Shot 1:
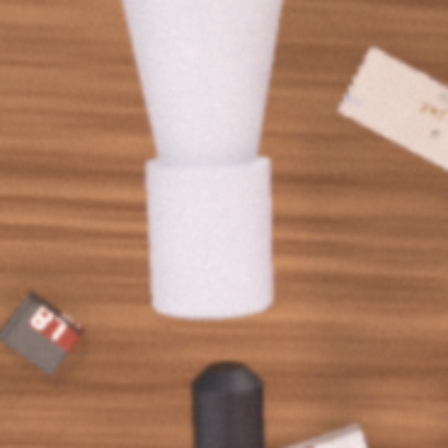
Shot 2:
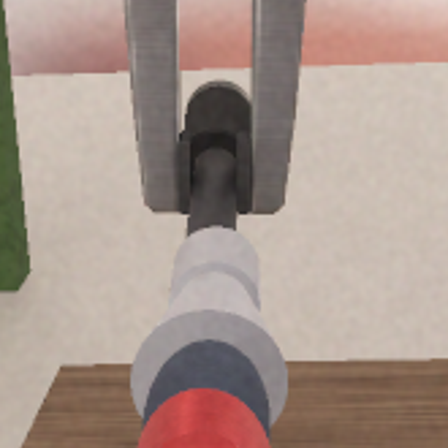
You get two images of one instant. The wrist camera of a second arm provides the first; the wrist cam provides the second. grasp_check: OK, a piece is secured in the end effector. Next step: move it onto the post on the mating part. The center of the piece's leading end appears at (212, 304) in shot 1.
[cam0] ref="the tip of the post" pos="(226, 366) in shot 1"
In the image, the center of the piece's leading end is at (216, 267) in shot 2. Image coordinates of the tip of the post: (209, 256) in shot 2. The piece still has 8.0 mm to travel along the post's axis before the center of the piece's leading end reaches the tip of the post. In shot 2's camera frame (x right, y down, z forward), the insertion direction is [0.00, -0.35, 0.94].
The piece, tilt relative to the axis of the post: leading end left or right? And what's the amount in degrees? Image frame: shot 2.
0°
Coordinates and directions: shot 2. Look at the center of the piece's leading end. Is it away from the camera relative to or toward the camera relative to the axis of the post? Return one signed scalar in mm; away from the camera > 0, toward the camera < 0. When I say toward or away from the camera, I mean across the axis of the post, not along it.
-1.4
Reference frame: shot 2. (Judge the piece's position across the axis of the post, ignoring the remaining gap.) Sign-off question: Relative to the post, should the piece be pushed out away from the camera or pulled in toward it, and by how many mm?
Out away from the camera, 1.4 mm
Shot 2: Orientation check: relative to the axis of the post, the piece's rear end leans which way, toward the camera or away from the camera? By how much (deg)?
Toward, 1°
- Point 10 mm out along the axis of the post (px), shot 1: (223, 284)
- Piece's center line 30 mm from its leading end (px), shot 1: (203, 40)
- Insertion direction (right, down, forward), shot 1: [0.02, 0.96, 0.29]
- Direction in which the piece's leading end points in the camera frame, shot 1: [0.02, 0.95, 0.31]
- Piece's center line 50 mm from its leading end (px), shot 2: (208, 399)
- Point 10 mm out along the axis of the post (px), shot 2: (208, 278)
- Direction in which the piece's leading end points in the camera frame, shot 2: [0.00, -0.34, 0.94]
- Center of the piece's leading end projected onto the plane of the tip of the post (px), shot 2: (217, 249)
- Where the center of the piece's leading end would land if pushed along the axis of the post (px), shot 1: (214, 369)
